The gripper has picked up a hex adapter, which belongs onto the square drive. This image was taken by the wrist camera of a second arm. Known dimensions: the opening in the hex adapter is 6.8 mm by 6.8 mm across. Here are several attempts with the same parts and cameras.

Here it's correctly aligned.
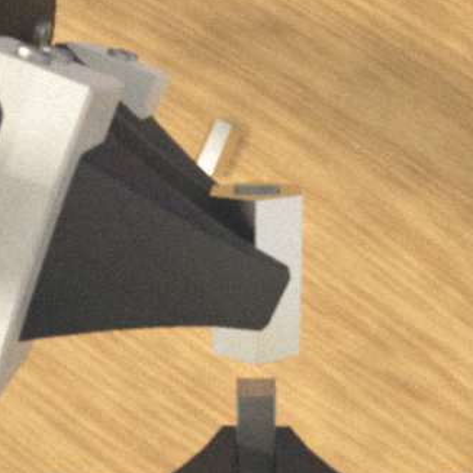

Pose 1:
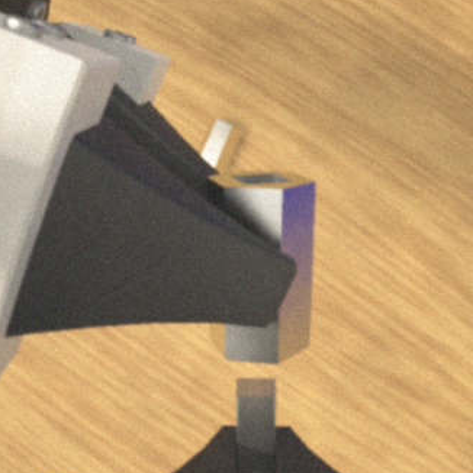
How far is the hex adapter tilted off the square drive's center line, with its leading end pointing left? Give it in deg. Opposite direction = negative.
1
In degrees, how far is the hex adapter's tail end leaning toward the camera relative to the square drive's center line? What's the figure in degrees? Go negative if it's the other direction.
0
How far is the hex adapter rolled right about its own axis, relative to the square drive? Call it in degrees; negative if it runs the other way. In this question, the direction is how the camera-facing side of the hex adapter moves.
20
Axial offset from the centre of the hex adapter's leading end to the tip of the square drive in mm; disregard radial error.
9.9 mm

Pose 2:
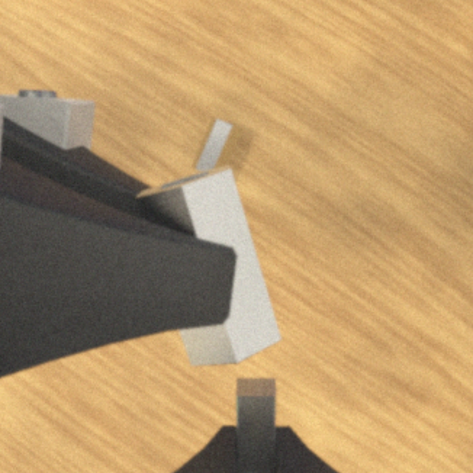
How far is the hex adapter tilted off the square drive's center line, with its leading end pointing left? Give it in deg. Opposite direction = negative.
-16
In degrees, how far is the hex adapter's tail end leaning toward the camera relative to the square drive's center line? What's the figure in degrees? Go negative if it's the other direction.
-4
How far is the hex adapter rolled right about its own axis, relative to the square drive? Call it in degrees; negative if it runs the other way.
4
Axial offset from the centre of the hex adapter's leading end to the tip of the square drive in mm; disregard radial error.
11.0 mm

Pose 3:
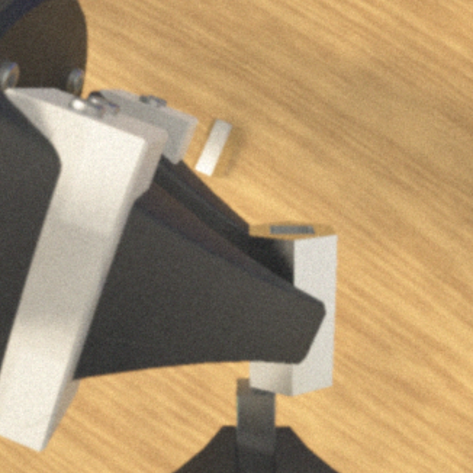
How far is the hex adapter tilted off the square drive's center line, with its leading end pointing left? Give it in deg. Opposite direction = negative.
0
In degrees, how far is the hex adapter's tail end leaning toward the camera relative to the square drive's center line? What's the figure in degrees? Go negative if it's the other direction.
-3
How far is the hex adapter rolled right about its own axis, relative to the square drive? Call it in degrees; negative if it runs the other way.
0
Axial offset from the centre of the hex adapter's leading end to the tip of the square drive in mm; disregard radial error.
0.5 mm

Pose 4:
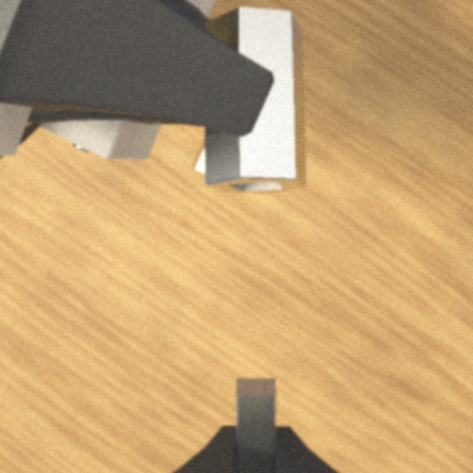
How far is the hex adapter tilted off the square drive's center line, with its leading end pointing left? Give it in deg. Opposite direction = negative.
-1
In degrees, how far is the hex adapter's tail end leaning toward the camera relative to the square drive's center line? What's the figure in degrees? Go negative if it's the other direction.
-20
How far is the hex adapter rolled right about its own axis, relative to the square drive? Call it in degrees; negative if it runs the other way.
-16
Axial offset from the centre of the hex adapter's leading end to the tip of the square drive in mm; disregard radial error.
32.7 mm

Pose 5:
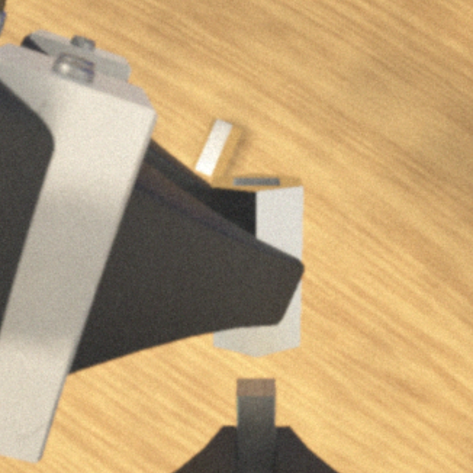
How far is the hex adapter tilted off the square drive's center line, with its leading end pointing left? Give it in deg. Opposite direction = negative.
0
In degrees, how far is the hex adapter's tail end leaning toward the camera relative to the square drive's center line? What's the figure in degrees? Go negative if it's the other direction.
0
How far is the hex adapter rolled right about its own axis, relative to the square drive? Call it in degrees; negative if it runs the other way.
0
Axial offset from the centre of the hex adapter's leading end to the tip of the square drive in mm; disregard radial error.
8.5 mm

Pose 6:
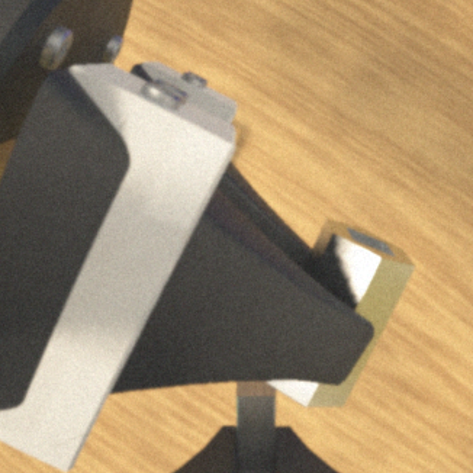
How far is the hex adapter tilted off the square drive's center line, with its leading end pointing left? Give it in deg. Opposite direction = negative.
22
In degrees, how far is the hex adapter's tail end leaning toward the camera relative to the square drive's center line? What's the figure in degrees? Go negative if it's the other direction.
0
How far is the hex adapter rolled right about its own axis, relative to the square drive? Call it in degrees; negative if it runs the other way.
1
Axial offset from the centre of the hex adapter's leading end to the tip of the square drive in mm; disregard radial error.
2.6 mm

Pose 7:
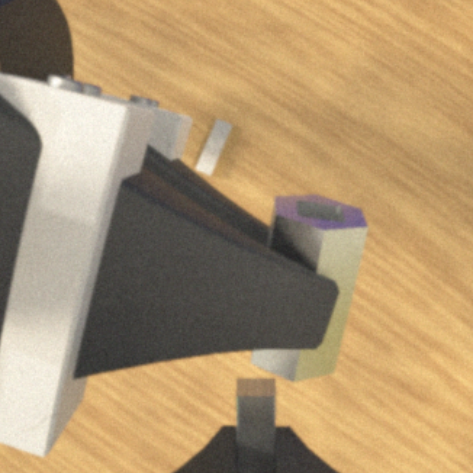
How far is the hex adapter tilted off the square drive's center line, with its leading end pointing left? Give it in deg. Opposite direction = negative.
8
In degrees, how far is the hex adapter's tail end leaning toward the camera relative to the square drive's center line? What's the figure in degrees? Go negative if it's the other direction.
7
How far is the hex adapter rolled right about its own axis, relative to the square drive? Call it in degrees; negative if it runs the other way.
0
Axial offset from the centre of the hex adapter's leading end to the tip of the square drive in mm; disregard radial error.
5.3 mm
